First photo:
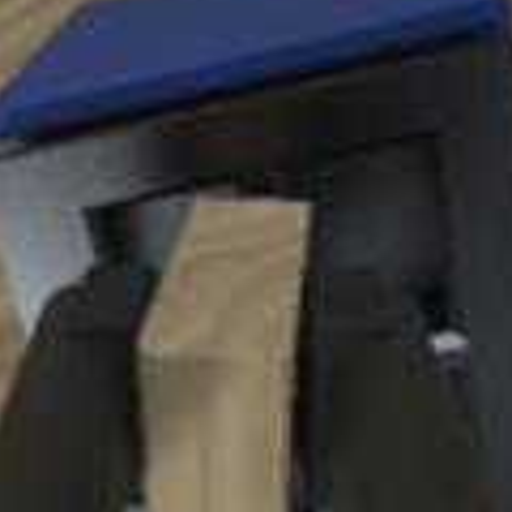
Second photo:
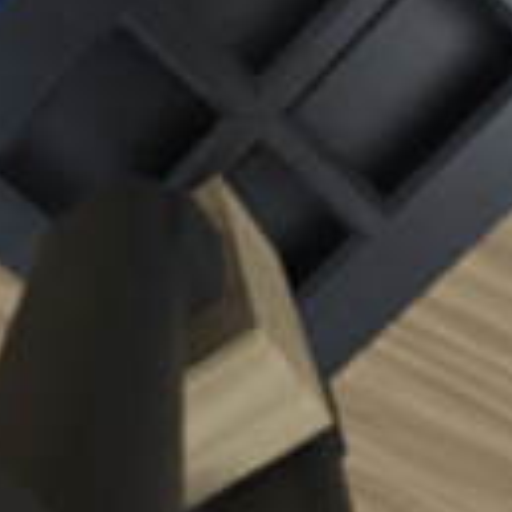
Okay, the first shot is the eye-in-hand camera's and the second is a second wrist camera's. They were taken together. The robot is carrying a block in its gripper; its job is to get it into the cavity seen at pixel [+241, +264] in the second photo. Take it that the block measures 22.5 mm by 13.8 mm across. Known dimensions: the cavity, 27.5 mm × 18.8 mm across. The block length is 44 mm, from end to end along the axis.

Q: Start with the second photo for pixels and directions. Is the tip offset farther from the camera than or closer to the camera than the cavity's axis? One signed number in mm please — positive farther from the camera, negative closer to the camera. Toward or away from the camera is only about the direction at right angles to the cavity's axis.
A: -4
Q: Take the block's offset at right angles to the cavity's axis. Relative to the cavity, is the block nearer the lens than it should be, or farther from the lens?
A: Nearer
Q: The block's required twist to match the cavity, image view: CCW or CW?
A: CCW
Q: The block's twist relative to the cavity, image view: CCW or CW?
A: CW
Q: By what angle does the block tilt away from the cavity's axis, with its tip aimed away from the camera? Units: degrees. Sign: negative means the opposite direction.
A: -4.4
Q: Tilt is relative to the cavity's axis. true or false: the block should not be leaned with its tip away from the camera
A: false
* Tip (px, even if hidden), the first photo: [252, 284]
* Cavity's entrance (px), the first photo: [189, 298]
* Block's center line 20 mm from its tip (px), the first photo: [238, 351]
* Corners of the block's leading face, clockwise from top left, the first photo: [204, 203], [302, 206], [298, 360], [205, 356]
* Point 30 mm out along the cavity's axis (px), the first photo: [180, 398]
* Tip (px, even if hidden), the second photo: [178, 258]
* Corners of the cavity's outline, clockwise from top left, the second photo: [260, 152], [354, 238], [224, 366], [131, 289]
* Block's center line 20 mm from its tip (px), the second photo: [187, 328]
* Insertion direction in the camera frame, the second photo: [0.00, -0.44, 0.90]
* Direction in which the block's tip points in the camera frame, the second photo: [-0.07, -0.50, 0.86]
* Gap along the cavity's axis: 8 mm
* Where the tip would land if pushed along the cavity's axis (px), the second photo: [178, 238]
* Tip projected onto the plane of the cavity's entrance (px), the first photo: [251, 261]
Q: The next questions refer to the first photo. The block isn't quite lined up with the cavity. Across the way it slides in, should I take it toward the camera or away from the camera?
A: away
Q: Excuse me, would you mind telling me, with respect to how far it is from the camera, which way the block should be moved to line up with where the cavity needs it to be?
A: Farther from the camera
